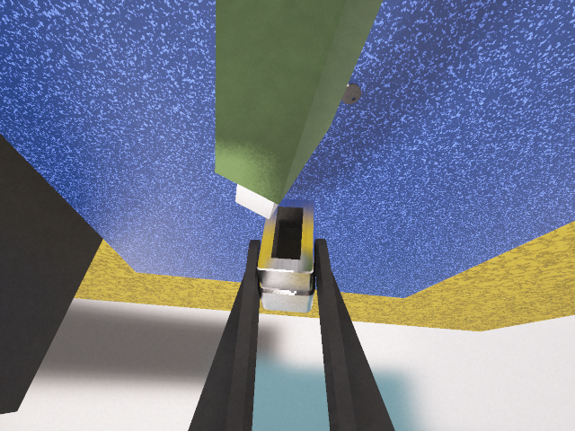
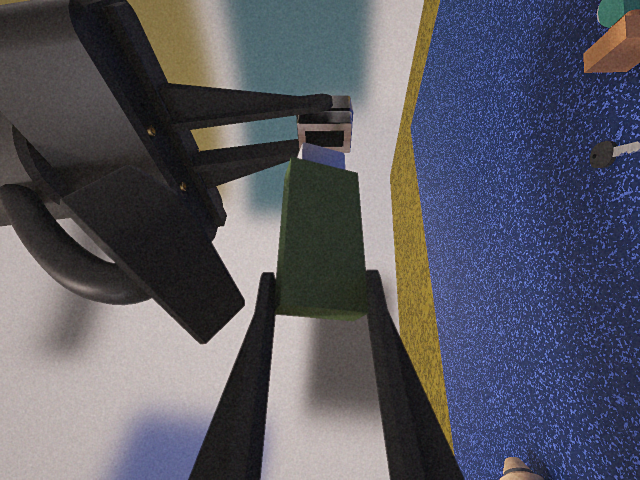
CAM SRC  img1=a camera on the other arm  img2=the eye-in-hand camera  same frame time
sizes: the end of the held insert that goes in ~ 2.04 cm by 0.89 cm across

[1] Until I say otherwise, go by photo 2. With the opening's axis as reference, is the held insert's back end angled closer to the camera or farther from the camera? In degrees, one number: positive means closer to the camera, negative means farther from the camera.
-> -14
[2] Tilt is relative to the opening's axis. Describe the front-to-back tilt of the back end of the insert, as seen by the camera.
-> Leaning away from the camera
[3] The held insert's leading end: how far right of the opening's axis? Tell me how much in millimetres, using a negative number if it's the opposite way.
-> -1.7
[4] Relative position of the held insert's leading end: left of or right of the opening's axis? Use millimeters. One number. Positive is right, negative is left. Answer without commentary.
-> -1.7
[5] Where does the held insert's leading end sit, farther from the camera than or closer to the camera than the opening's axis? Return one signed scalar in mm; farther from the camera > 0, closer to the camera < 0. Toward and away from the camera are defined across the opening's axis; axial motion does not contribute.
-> -4.0
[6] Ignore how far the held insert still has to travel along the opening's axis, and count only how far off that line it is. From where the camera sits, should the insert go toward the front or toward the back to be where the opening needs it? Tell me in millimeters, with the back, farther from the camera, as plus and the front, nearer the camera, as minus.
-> +4.0 mm
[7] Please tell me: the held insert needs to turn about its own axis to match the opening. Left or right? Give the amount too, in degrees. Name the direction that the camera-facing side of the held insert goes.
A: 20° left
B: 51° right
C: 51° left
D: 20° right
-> A
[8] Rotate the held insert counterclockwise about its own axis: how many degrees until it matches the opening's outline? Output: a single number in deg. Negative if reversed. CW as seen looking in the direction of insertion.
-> 20
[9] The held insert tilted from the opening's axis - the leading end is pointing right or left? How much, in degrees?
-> left, 1°
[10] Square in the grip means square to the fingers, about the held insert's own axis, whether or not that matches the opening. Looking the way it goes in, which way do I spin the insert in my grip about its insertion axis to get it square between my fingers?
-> Counterclockwise
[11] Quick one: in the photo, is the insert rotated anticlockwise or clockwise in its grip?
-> It's rotated clockwise in its grip.
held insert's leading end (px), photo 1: (271, 186)
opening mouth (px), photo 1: (288, 231)
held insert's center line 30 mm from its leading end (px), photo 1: (303, 62)
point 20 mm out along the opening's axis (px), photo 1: (287, 189)
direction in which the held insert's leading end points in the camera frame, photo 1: [-0.23, 0.58, 0.78]
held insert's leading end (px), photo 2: (320, 154)
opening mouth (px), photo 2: (324, 139)
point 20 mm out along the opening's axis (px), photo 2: (324, 158)
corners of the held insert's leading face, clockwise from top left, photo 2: (303, 142), (343, 152), (336, 164), (298, 155)
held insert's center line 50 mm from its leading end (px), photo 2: (320, 248)
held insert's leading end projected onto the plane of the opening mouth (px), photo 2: (321, 131)
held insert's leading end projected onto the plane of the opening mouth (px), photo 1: (275, 234)
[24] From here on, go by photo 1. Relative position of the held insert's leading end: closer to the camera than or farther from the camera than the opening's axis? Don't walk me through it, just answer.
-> closer
